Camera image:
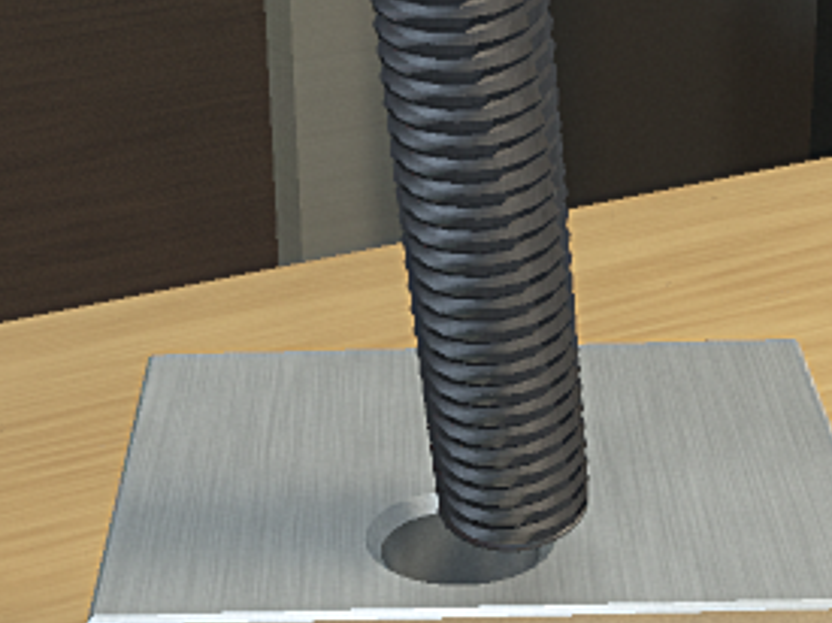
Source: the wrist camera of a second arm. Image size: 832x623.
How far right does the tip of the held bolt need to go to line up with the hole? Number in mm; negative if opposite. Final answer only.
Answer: -7
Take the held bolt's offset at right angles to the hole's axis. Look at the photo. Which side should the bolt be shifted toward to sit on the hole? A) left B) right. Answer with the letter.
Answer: A
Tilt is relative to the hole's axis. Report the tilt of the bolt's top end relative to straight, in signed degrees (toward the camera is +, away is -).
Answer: +12°
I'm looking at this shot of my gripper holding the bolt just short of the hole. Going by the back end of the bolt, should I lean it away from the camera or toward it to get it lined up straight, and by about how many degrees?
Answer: Away from the camera, 12°
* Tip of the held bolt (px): [514, 504]
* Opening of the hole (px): [460, 536]
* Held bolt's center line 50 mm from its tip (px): [479, 177]
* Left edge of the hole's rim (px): [380, 536]
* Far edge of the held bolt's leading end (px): [512, 460]
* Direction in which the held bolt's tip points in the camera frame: [0.11, 0.79, 0.60]
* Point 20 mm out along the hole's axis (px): [457, 398]
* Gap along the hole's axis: 5 mm
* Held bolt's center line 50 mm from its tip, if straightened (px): [512, 137]
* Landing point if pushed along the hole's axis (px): [514, 536]
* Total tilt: 13°
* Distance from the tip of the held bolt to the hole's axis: 7 mm
